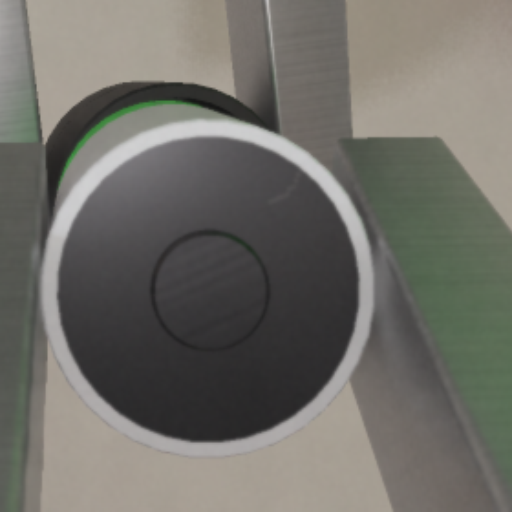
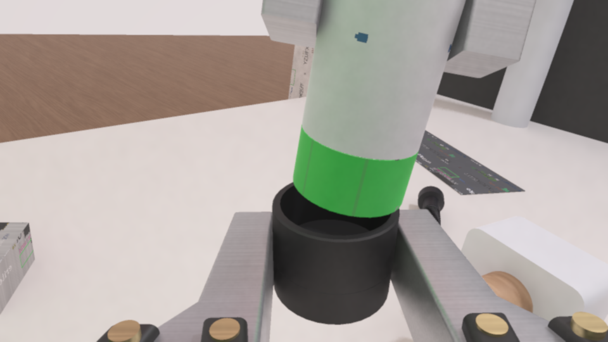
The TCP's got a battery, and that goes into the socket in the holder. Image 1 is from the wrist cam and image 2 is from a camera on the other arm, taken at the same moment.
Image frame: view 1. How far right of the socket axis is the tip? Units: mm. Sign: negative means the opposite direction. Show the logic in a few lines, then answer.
Tip at (165, 209), socket at (177, 205)
Gap along the axis ≈ 4.6 mm
Pushed straight in, it lands at (157, 205)
Its miss has a component of 20.0 px left
Scale that way ≈ 7.95 px/mm
Offset = 20.0 / 7.95 = 2.5 mm
=> -2.5
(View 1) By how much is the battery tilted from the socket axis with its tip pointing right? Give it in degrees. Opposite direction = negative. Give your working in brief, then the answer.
Tip at (165, 209)
50 mm back along its center line: (209, 288)
If it were straight, that would be at (298, 282)
The difference has a component of 87.7 px left
At about 12.52 px/mm, that's 87.7 / 12.52 = 7.0 mm
Its back end leans asin(7.0 / 50) = 8° that way, so its tip points right
=> +8
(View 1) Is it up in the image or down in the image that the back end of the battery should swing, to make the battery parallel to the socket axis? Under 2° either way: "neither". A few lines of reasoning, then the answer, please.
Tip at (165, 209)
50 mm back along its center line: (209, 288)
If it were straight, that would be at (298, 282)
The difference has a component of 4.1 px down in the image
At about 13.1 px/mm, that's 4.1 / 13.1 = 0.3 mm
Its back end leans asin(0.3 / 50) = 0° that way
=> neither
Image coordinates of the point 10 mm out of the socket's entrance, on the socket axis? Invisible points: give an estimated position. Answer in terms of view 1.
(196, 215)
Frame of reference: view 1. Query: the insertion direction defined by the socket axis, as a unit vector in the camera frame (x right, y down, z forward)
[-0.17, 0.05, 0.98]
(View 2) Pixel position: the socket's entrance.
(335, 203)
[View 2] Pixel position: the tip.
(347, 187)
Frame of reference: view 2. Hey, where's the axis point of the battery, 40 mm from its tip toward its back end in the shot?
(390, 6)
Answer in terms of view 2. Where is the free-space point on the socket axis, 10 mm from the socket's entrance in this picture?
(337, 165)
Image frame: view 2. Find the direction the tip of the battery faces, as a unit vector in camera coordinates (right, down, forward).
[-0.16, 0.88, 0.44]
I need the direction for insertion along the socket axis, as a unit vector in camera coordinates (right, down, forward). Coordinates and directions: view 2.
[-0.02, 0.90, 0.44]
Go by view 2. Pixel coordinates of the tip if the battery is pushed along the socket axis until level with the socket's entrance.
(345, 203)
